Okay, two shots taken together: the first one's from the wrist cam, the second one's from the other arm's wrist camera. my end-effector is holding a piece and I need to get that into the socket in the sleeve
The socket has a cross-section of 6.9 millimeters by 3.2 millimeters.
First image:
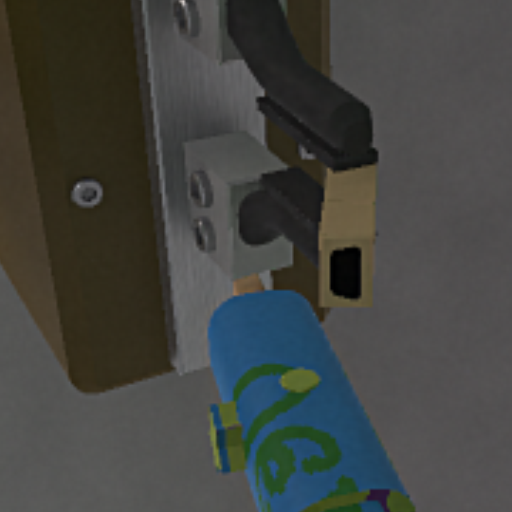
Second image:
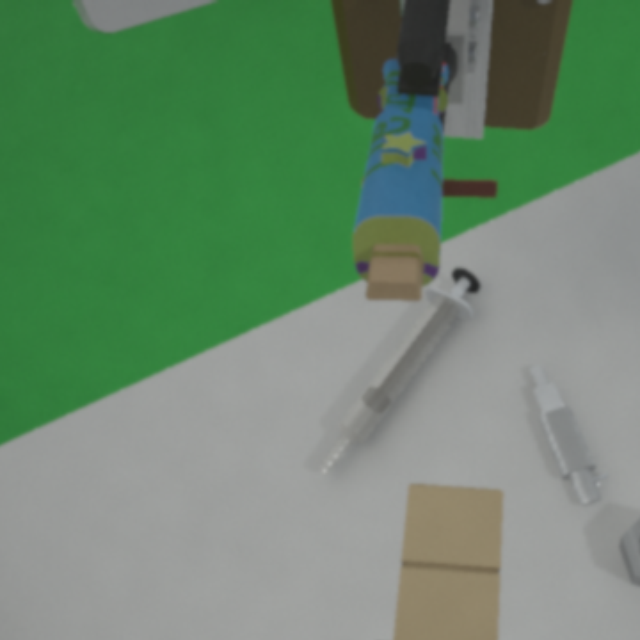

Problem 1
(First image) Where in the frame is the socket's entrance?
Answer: (345, 273)
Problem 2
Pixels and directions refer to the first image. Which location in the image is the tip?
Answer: (246, 302)
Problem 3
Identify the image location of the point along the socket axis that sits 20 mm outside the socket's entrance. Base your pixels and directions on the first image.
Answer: (337, 378)
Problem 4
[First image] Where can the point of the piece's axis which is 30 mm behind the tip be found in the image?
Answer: (329, 499)
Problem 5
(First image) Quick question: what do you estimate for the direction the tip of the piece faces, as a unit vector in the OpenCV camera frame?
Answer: [-0.35, -0.48, 0.80]
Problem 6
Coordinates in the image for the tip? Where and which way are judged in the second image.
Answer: (393, 291)
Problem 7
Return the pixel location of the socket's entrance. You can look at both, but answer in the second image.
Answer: (455, 494)
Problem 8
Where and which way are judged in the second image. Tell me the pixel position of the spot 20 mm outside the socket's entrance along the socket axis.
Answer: (466, 333)
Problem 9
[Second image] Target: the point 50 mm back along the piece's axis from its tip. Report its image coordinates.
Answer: (413, 100)
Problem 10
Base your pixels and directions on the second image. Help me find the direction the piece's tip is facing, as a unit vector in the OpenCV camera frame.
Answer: [-0.01, 0.73, -0.68]
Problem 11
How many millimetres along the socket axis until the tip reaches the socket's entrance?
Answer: 19 mm
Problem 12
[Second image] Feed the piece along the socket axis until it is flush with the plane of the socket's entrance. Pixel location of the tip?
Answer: (371, 458)
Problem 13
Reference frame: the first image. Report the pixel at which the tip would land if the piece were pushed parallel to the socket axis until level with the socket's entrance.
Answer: (267, 207)
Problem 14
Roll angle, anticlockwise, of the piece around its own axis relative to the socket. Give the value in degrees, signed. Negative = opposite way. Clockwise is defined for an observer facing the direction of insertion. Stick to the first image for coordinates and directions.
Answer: 0
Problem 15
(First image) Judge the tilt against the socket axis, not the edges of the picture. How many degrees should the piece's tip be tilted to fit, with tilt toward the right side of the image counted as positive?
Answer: 17°
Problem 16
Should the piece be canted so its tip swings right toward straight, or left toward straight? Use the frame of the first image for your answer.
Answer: Right
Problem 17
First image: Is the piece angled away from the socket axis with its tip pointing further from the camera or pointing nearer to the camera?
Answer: further
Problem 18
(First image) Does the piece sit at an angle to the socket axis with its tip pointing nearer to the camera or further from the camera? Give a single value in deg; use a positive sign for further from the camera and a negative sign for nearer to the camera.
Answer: +6
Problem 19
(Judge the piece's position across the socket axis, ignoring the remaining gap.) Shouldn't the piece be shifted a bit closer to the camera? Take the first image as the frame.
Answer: No
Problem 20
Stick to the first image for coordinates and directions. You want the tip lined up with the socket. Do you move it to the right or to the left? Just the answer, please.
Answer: right
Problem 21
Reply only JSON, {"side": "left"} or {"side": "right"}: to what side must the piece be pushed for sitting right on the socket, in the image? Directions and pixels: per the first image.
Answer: {"side": "right"}
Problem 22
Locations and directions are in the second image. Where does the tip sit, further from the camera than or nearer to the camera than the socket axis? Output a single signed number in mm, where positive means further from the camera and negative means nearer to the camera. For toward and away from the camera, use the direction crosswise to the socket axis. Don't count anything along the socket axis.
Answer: -8
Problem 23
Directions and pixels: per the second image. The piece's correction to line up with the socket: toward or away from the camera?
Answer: Away
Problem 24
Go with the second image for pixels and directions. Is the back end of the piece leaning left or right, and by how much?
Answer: Left, 2°
